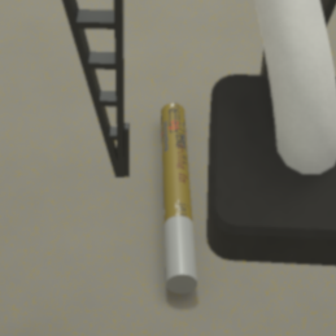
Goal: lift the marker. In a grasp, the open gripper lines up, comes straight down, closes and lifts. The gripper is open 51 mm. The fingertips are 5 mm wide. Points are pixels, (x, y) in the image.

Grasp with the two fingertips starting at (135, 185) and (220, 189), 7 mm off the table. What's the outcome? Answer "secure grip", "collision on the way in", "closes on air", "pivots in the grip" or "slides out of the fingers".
secure grip
